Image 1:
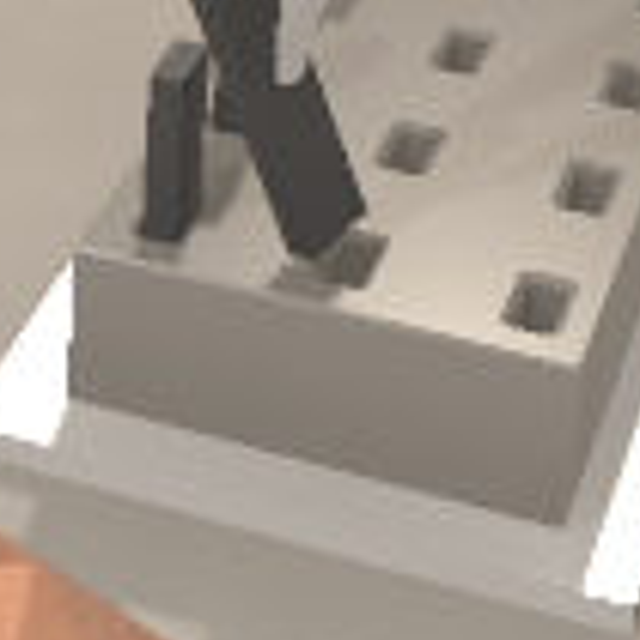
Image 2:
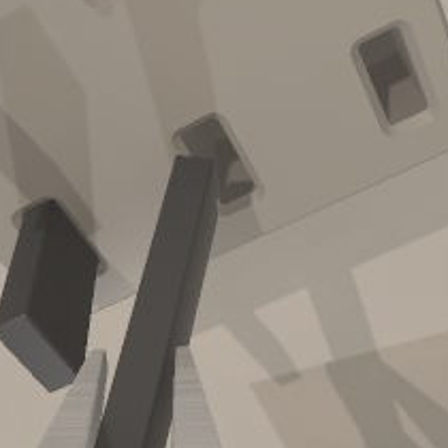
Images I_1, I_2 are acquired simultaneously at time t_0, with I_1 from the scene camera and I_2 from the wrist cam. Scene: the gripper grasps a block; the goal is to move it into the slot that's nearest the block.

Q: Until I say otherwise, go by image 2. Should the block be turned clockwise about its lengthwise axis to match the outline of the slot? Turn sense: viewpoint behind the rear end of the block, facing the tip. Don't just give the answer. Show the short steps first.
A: Across its tip, its midline runs from (181, 185) to (214, 188)
Matched to the slot, that would run from (184, 190) to (211, 183)
So it's rolled about 27° clockwise
=> No

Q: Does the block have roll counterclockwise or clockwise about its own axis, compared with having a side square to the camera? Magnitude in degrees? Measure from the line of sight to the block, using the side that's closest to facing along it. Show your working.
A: Across its tip, its midline runs from (181, 185) to (214, 188)
Square to the camera, that would run from (182, 182) to (213, 191)
So it's rolled about 13° counterclockwise
=> Counterclockwise, 13°

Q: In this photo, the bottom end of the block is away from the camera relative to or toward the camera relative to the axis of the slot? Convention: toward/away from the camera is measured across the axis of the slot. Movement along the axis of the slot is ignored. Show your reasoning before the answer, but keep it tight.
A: Image 2: tip at (197, 187), slot at (219, 166)
Image 1: tip at (328, 233), slot at (351, 257)
Let g be the gap along the axis, d the offset away from image 2's camera, and s the offset to the right in image 2
s ≈ -4.0 mm
In image 2 it looks 3.1 mm out along the axis: 0.46 g + 0.89 d + 0.03 s = 3.1
In image 1 it looks 3.8 mm out along the axis: 0.85 g - 0.42 d - 0.32 s = 3.8
Solving: g = 3.8 mm, d = 1.7 mm
=> Away

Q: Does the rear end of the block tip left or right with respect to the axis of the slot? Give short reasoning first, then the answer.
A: Tip at (197, 187)
50 mm back along its center line: (132, 445)
If it were straight, that would be at (205, 379)
The difference has a component of 83.0 px left
At about 7.52 px/mm, that's 83.0 / 7.52 = 11.0 mm
Its rear end leans asin(11.0 / 50) = 13° that way, so its tip points right
=> Left

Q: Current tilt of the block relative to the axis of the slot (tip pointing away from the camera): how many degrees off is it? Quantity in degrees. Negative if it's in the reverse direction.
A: -18

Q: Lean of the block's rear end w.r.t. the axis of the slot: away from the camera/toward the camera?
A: Away
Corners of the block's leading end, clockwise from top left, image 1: (290, 253), (343, 206), (366, 213), (314, 261)
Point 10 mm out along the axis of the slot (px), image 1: (355, 209)
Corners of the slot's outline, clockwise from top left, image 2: (178, 138), (216, 119), (258, 193), (222, 210)
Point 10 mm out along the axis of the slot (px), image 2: (222, 195)
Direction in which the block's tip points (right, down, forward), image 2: [0.15, -0.83, 0.54]
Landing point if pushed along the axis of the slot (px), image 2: (197, 176)
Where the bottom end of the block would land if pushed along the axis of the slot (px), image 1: (327, 251)
